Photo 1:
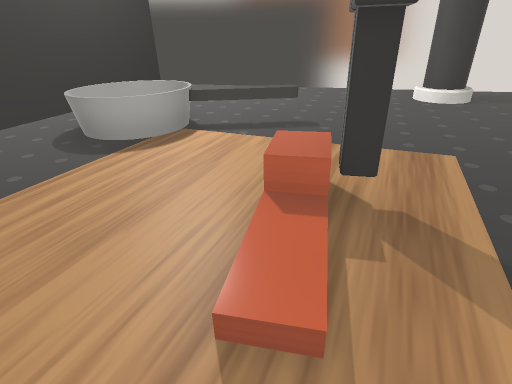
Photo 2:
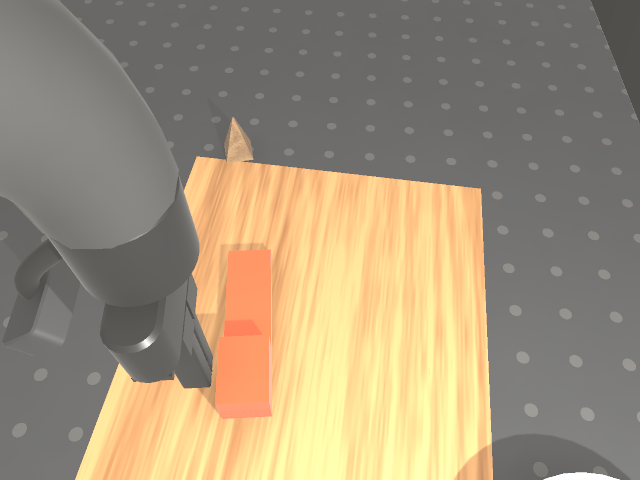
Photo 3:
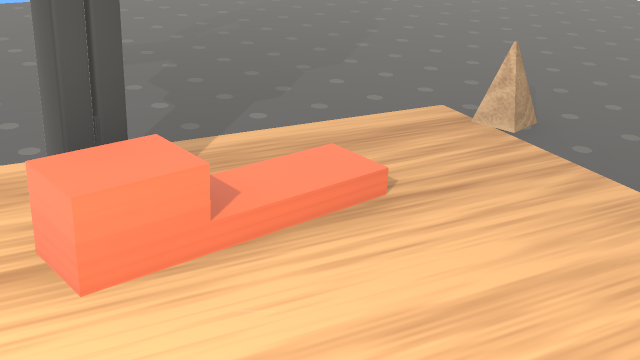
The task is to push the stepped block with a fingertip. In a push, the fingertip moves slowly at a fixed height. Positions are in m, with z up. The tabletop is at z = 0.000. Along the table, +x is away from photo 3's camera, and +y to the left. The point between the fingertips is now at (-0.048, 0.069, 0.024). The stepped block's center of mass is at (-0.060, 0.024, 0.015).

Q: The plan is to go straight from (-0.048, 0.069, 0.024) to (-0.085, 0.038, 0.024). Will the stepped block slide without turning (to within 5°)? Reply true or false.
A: false
